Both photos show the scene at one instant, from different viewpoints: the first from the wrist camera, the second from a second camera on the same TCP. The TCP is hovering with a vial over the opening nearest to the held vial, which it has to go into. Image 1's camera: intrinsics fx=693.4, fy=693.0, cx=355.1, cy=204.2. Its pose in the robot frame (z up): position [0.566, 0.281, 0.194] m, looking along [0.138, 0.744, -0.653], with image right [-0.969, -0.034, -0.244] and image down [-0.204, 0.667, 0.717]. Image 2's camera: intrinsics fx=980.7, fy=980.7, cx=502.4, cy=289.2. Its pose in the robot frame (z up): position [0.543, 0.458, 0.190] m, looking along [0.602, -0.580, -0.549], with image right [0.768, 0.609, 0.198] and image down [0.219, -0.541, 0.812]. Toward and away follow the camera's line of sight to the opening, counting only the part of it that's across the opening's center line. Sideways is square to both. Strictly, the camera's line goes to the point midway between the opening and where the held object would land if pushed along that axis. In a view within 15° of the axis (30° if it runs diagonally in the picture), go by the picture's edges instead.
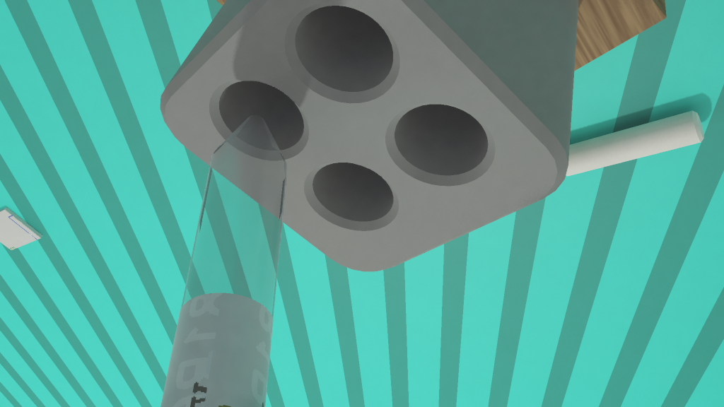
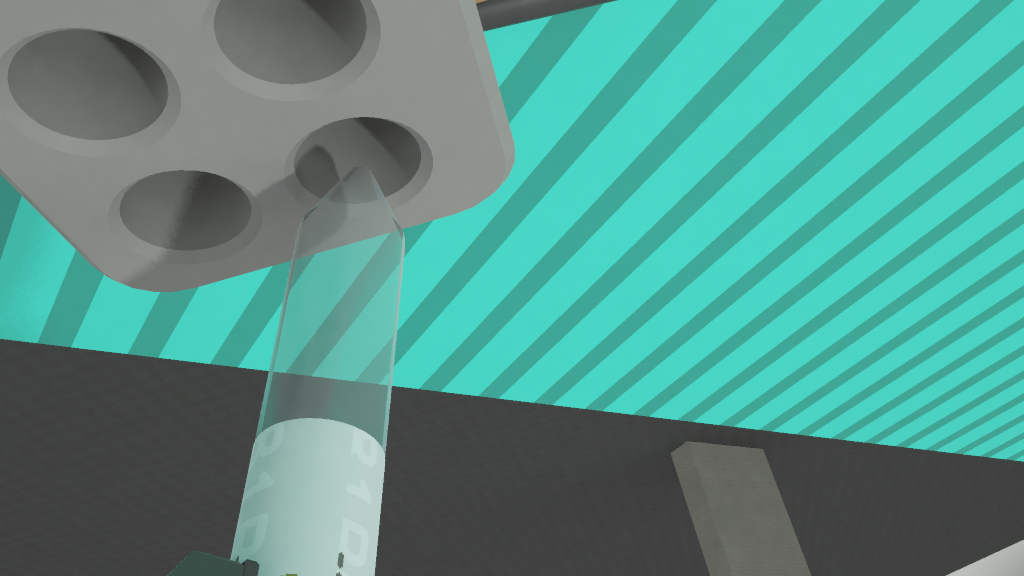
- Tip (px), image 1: [255, 121]
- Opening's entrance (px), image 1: [258, 122]
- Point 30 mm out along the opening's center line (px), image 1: [200, 232]
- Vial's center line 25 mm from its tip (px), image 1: [242, 215]
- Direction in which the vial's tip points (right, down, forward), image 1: [0.00, -0.74, 0.67]
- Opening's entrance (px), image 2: [359, 170]
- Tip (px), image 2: [360, 176]
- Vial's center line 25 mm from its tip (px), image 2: [341, 308]
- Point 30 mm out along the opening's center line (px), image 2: [387, 349]
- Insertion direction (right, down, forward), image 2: [-0.20, -0.81, 0.55]
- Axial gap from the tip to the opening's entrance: 0.6 mm
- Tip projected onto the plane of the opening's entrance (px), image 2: [360, 173]
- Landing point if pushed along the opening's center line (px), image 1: [256, 120]

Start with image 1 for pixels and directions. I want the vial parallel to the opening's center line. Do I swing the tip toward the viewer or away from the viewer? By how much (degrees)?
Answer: 6 deg toward

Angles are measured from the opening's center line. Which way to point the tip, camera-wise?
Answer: Toward the camera.

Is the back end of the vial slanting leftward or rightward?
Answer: It slants rightward.

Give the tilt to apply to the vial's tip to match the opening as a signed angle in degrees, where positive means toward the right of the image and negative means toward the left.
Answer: +13°

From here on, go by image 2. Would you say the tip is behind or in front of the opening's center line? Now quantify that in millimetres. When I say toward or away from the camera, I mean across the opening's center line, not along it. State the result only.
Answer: 0.6 mm behind
